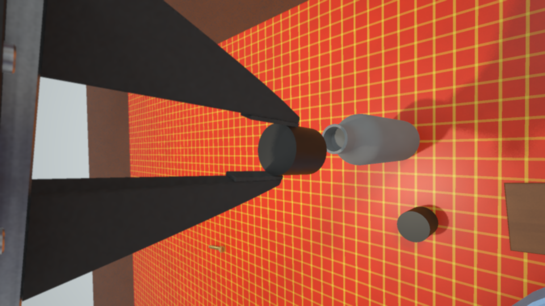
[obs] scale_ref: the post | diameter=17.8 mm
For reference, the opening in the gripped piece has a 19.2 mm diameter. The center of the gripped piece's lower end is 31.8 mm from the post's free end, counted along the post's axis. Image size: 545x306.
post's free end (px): [333, 139]
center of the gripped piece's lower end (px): [307, 151]
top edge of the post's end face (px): [333, 123]
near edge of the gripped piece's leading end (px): [327, 151]
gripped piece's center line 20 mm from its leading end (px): [280, 149]
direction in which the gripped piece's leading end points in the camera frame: [0.70, 0.03, 0.72]
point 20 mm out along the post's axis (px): [313, 138]
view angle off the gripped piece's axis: 36.9°
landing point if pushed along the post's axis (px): [341, 150]
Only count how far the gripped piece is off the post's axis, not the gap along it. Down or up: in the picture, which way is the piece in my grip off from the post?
down
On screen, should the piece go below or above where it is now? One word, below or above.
above
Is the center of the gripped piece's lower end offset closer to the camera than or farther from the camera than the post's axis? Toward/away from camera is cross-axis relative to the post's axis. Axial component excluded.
closer
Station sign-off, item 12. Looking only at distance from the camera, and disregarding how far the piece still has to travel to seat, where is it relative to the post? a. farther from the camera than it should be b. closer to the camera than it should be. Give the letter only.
b
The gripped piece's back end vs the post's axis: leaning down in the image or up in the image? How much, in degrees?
up, 3.4°
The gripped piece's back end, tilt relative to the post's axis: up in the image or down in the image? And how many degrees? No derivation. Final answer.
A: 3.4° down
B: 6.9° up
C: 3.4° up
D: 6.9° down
C
